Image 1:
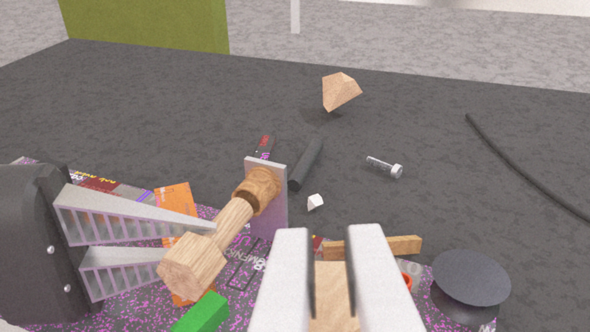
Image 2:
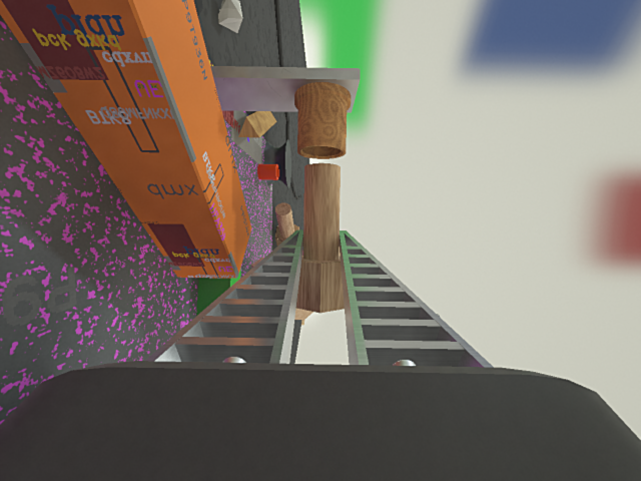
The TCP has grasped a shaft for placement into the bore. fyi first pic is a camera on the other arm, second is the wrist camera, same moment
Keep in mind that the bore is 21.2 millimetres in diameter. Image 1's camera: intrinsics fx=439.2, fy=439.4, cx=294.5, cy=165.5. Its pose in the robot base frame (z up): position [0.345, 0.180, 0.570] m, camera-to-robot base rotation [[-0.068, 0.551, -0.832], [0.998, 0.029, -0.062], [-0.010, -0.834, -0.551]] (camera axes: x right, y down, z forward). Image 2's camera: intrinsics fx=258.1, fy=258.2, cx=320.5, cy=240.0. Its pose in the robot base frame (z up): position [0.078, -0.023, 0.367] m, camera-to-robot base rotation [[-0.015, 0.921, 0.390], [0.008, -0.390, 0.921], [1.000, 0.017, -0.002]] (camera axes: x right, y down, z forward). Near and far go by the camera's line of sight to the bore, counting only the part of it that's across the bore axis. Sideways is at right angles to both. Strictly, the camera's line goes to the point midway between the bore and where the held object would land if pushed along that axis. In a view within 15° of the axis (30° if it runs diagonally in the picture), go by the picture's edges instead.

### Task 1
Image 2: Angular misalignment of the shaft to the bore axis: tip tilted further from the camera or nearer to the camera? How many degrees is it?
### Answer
0°
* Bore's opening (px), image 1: (246, 203)
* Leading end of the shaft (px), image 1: (241, 208)
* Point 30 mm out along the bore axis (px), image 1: (225, 227)
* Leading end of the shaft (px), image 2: (322, 167)
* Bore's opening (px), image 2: (321, 152)
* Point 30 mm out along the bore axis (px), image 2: (320, 208)
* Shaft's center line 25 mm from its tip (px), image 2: (321, 213)
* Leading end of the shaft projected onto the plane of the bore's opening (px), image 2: (322, 152)
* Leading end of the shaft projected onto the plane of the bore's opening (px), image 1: (246, 202)
